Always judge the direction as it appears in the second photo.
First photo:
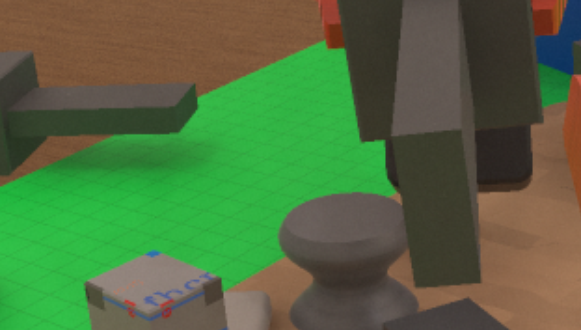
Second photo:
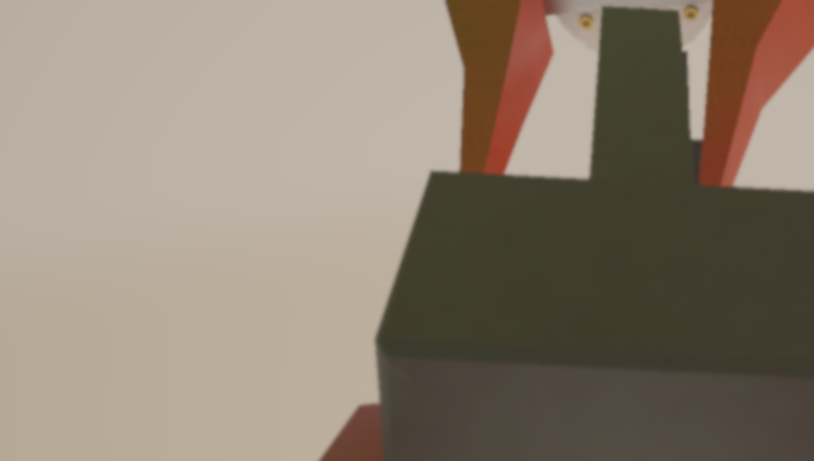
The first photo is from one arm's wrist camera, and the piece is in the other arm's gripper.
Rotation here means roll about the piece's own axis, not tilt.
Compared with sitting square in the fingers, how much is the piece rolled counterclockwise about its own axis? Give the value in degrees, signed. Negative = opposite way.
-3
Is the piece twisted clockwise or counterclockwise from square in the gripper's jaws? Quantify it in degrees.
clockwise, 3°
